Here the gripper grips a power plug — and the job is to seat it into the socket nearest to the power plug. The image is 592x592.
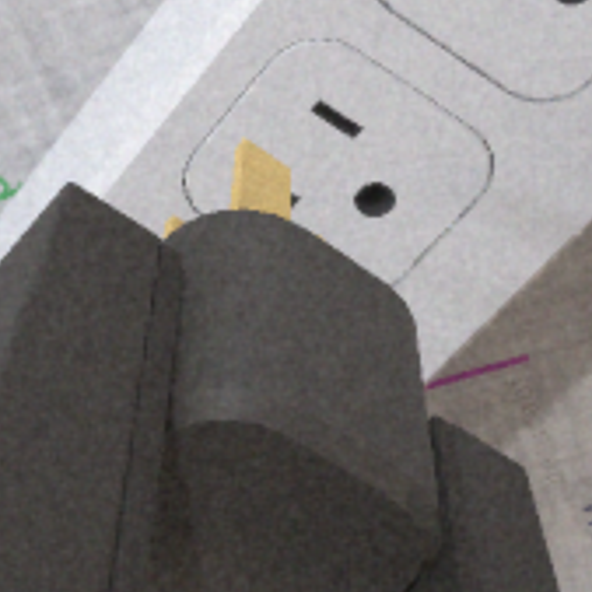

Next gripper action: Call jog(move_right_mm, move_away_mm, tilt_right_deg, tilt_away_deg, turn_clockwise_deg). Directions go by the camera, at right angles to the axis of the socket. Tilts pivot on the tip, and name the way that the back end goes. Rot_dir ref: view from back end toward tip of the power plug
jog(8.8, 5.9, 1, -1, -2)
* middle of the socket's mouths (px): (338, 176)
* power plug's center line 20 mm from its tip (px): (258, 341)
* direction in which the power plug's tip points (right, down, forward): [0.01, -0.45, 0.89]
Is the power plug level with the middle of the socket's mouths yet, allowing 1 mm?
no
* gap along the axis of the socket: 17.4 mm
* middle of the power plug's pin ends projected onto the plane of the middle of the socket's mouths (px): (266, 138)
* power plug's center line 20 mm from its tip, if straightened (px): (262, 339)
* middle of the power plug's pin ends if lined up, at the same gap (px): (345, 260)
